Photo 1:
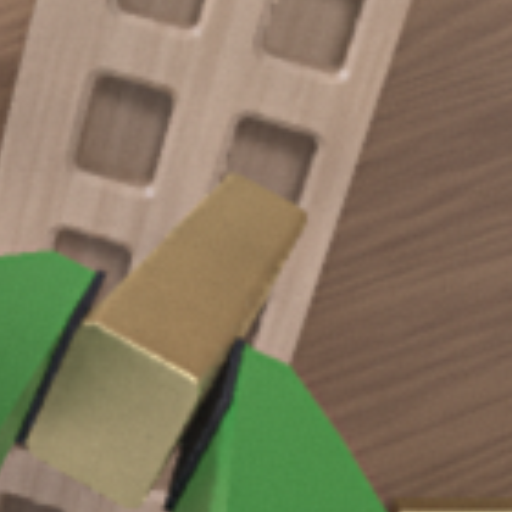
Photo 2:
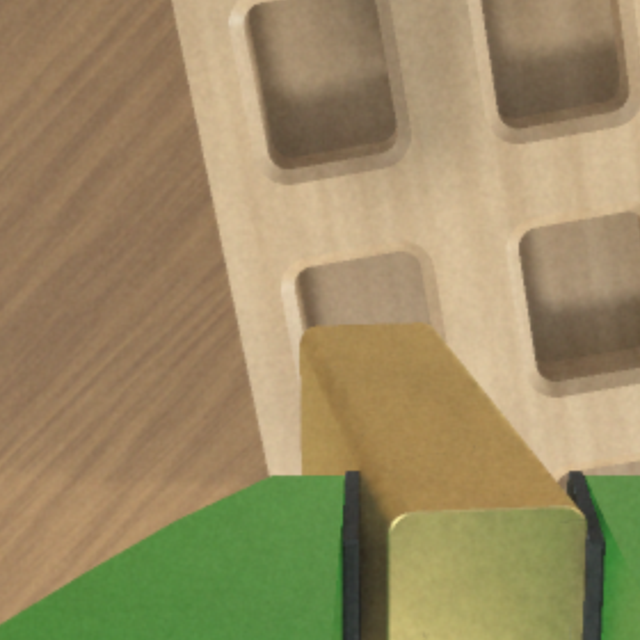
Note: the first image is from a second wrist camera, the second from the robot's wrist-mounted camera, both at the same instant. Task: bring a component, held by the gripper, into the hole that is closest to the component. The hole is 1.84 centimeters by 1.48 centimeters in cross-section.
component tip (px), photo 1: [245, 240]
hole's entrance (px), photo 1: [264, 177]
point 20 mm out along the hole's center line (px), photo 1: [255, 211]
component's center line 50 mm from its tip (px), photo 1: [142, 375]
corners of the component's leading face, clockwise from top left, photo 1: [229, 168], [312, 213], [260, 310], [180, 266]
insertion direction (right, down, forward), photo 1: [0.00, -0.34, 0.94]
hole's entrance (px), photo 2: [368, 339]
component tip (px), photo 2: [369, 410]
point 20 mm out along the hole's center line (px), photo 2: [367, 386]
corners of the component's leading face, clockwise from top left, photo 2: [299, 326], [438, 321], [437, 490], [301, 496]
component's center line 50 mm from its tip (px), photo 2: [458, 576]
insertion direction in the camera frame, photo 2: [0.01, -0.34, 0.94]
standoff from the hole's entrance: 3.2 cm
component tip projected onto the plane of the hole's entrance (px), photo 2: [370, 331]
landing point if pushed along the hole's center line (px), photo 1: [260, 181]
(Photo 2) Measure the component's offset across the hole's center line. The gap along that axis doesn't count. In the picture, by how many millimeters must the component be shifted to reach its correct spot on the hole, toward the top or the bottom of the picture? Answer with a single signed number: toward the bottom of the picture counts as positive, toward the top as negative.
+1 mm
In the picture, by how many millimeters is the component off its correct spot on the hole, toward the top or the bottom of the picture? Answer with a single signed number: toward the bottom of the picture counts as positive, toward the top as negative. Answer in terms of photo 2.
-1 mm
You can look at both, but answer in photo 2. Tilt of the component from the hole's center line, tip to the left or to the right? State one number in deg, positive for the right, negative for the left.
-7.8
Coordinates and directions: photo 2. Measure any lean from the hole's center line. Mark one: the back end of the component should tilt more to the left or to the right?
left
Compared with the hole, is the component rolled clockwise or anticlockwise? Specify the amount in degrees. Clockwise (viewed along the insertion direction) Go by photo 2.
clockwise, 10.0°
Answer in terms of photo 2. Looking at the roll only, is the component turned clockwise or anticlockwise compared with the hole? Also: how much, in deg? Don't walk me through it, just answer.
clockwise, 10.0°
